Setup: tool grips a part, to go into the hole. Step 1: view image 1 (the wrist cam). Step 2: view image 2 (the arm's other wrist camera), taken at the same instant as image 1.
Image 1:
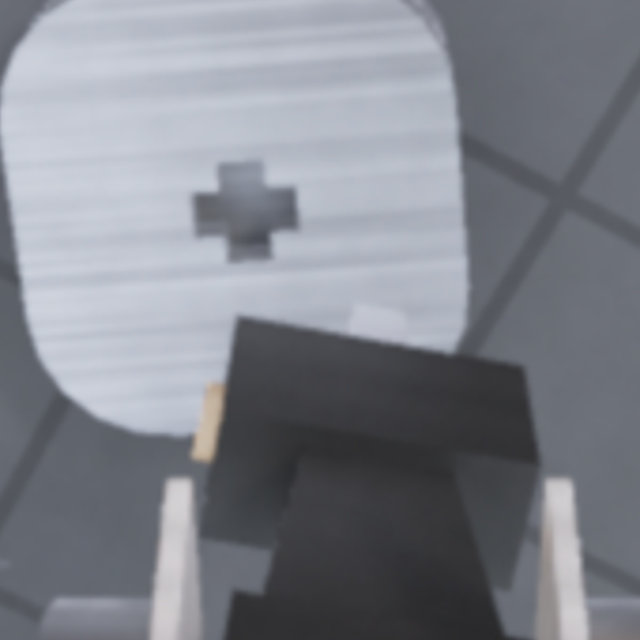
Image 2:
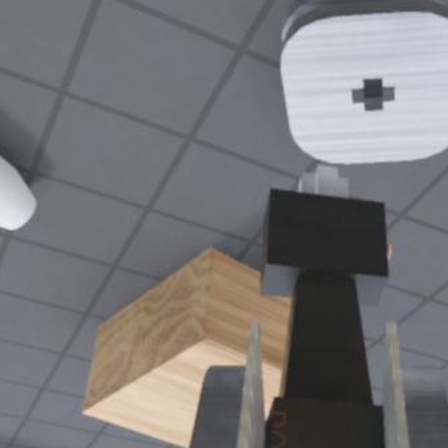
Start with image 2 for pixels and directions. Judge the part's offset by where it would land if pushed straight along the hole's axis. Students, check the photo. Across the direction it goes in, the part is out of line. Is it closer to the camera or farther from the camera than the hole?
Closer

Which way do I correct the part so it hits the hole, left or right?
right

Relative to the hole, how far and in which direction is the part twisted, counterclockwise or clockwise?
It's twisted 16° clockwise.
